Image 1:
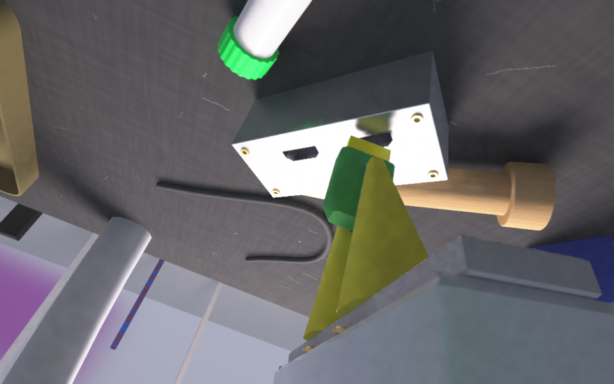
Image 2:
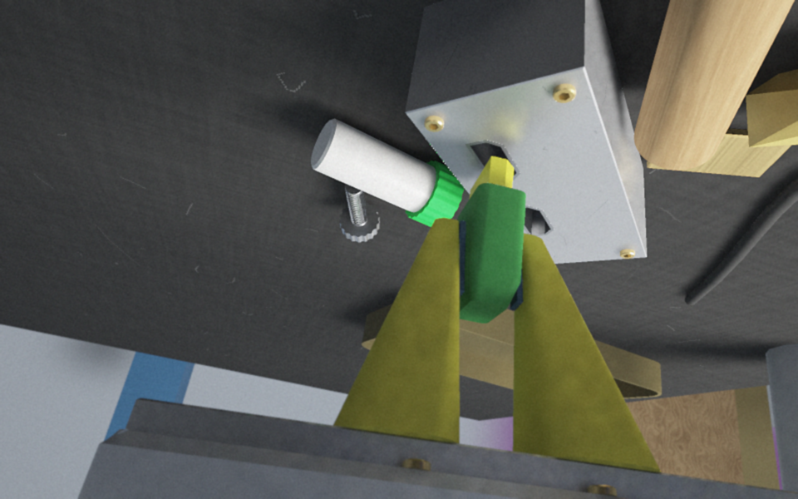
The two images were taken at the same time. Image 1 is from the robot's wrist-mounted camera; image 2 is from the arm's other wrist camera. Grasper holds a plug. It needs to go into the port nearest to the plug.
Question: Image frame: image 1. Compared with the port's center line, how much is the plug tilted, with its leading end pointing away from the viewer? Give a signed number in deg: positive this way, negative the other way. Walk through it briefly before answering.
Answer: If it were straight, the plug would be seen about 44° from end-on
It's seen about 44° from end-on
Its back end leans 44 - 44 = 0°
Answer: 0
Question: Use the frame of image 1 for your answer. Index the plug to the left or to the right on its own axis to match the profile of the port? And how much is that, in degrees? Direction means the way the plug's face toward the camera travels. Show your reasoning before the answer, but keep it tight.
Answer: Across its leading end, its midline runs from [348, 140] to [387, 155]
Matched to the port, that would run from [348, 150] to [389, 144]
So it's rolled about 40° to the right
Answer: left, 40°
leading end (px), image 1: [367, 147]
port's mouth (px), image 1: [371, 142]
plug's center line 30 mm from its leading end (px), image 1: [356, 203]
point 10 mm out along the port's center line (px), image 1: [367, 158]
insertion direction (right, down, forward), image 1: [0.25, -0.77, 0.59]
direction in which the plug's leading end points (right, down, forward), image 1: [0.25, -0.77, 0.59]
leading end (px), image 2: [492, 176]
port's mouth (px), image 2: [495, 162]
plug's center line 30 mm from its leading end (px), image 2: [483, 277]
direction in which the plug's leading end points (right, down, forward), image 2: [0.15, -0.91, 0.40]
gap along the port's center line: 3.9 mm
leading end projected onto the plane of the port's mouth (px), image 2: [493, 164]
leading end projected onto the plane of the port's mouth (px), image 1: [369, 141]
